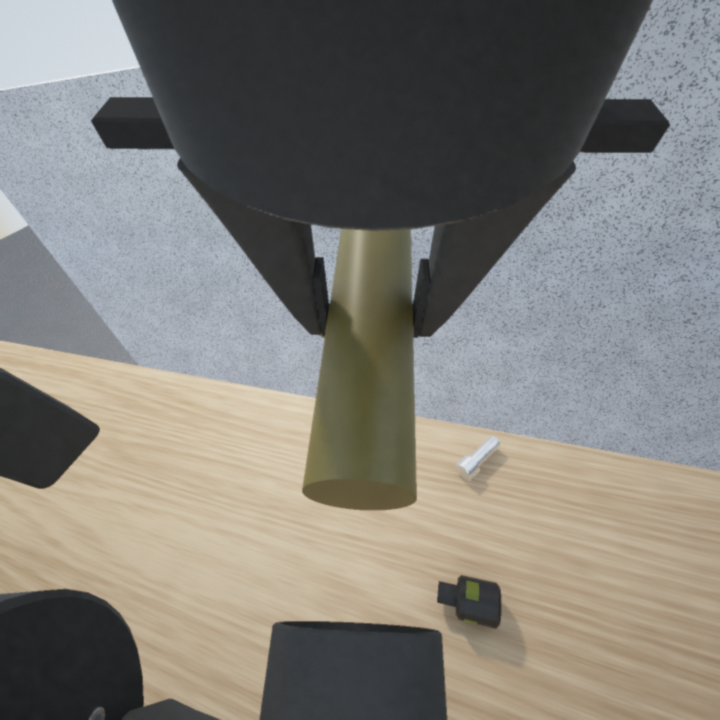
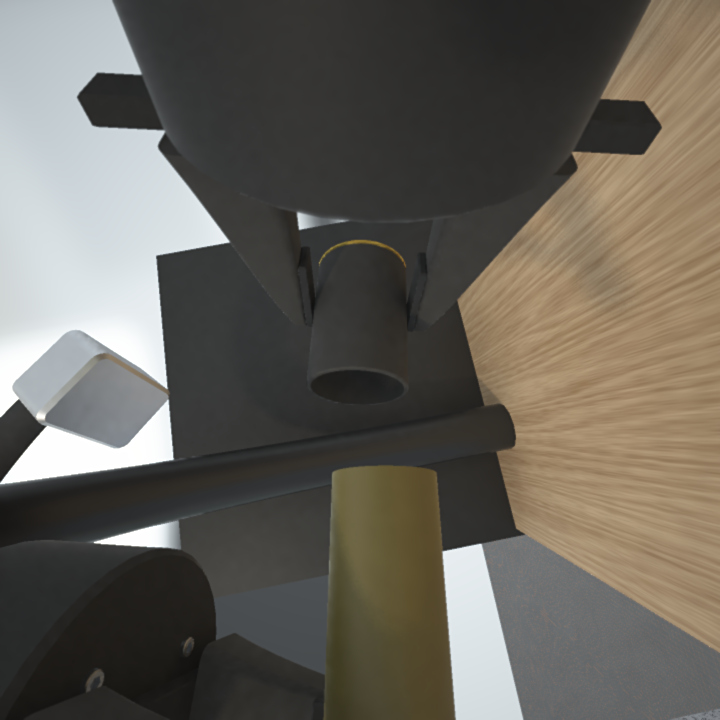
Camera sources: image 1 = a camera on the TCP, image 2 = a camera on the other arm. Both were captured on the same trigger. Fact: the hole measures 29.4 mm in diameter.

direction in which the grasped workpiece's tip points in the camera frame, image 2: [0.00, -0.91, 0.42]

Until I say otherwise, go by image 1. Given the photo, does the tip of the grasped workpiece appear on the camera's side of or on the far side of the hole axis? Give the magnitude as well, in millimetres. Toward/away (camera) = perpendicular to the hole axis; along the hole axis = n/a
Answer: far side, 9 mm

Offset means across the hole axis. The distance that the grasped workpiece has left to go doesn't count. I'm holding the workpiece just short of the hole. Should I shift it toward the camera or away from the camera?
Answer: I should shift it toward the camera.

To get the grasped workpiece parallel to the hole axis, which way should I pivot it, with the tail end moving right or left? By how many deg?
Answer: left, 1°
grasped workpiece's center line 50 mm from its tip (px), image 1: (369, 338)
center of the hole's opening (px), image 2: (357, 389)
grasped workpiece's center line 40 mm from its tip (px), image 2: (387, 652)
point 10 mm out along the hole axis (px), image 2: (356, 419)

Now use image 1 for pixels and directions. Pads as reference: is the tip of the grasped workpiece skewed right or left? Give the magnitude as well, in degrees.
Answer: left, 2°
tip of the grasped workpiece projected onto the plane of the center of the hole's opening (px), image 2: (384, 387)
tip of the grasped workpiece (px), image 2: (383, 474)
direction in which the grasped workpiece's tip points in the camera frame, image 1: [-0.06, 0.82, -0.57]

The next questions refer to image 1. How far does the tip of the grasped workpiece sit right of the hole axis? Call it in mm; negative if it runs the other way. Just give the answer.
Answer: -1
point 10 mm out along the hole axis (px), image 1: (359, 566)
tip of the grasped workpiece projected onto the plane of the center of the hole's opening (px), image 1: (353, 623)
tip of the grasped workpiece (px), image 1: (359, 496)
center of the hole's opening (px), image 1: (356, 626)

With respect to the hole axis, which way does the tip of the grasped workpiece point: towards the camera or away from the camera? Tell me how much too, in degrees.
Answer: towards, 2°

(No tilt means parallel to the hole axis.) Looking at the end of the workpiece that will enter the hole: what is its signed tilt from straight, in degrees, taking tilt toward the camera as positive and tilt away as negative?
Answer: 2°
